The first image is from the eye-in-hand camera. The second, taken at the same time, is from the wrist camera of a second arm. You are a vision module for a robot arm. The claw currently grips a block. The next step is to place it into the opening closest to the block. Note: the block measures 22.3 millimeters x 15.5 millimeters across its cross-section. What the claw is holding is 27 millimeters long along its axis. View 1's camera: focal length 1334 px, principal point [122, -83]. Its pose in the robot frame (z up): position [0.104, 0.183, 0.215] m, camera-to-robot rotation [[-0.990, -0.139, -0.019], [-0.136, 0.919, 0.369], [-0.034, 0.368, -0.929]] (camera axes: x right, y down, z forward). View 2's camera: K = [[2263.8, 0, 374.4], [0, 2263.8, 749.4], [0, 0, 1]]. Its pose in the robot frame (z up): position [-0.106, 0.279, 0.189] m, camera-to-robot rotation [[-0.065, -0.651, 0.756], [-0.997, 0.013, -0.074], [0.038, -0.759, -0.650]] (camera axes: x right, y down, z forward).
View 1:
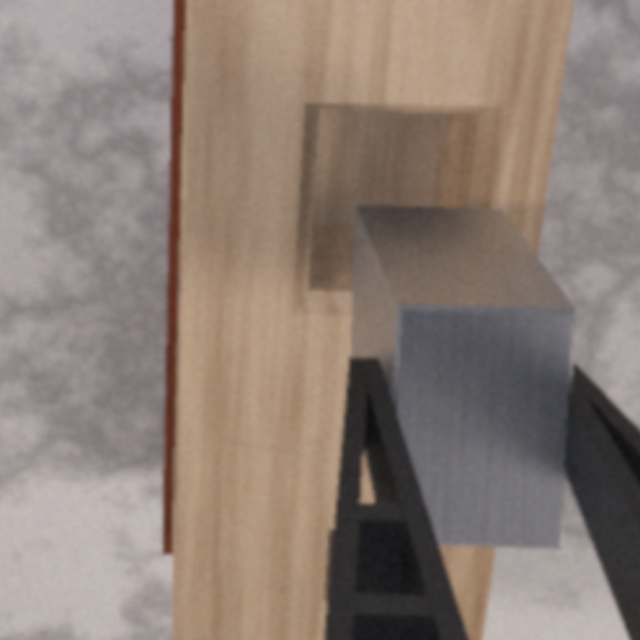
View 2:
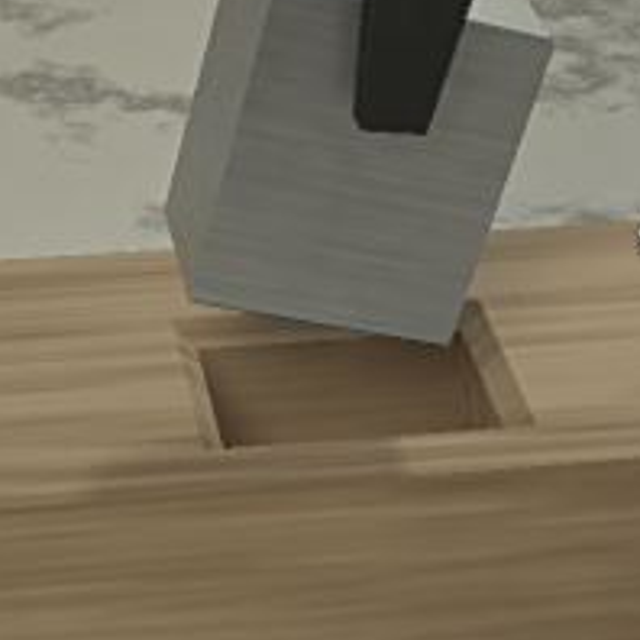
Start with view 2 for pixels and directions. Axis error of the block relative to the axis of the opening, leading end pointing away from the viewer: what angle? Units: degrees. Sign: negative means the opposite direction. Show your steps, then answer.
If it were straight, the block would be seen about 61° from end-on
It's seen about 65° from end-on
Its back end leans 65 - 61 = 4° away from the viewer, so its leading end points toward the viewer
=> -4
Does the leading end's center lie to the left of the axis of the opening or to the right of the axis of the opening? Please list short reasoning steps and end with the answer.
Leading end at [303, 280], opening at [348, 370]
Gap along the axis ≈ 10.3 mm
Pushed straight in, it lands at [301, 386]
Its miss has a component of 47.0 px to the left
Scale that way ≈ 11.47 px/mm
Offset = 47.0 / 11.47 = 4.1 mm
=> left
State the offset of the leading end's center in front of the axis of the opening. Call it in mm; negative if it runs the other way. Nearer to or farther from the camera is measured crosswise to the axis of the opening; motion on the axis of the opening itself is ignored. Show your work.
View 2: leading end at [303, 280], opening at [348, 370]
View 1: leading end at [423, 305], opening at [393, 214]
Let g be the gap along the axis, d the offset away from view 2's camera, and s the offset to the right in view 2
s ≈ -4.1 mm
In view 2 it looks 7.3 mm out along the axis: 0.86 g + 0.52 d + 0.01 s = 7.3
In view 1 it looks 0.6 mm across the axis (right is positive): -0.88 d + 0.47 s = 0.6
Solving: g = 10.3 mm, d = -2.9 mm
=> +2.9
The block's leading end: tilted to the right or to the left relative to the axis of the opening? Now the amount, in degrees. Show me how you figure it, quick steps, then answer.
Leading end at [303, 280]
10 mm back along its center line: [336, 172]
If it were straight, that would be at [305, 170]
The difference has a component of 31.1 px to the right
At about 12.35 px/mm, that's 31.1 / 12.35 = 2.5 mm
Its back end leans asin(2.5 / 10) = 14° that way, so its leading end points to the left
=> 14° left
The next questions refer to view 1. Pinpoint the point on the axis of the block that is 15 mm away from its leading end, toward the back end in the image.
[452, 368]
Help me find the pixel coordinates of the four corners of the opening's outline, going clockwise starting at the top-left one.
[321, 118], [482, 122], [461, 305], [309, 301]
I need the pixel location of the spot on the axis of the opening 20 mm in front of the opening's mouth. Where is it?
[424, 329]
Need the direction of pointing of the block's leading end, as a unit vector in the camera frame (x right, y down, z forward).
[0.04, -0.12, 0.99]
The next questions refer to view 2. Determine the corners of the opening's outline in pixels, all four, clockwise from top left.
[196, 328], [462, 311], [508, 414], [225, 435]
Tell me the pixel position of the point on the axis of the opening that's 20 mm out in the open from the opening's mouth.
[356, 158]
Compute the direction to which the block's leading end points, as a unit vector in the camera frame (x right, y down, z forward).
[-0.29, 0.76, 0.58]
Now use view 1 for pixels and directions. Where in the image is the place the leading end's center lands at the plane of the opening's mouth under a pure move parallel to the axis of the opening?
[408, 248]
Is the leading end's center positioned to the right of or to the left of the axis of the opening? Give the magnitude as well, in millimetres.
0.6 mm right
